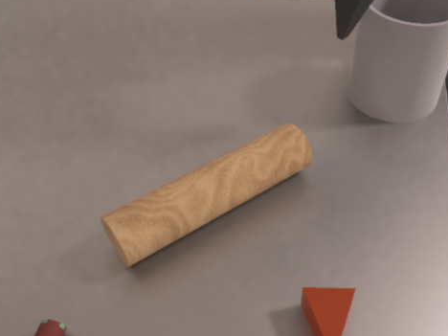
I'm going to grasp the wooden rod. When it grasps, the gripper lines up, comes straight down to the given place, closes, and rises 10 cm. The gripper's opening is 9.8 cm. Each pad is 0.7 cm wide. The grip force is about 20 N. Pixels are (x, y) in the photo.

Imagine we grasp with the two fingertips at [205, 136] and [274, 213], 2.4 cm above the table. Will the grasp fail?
No
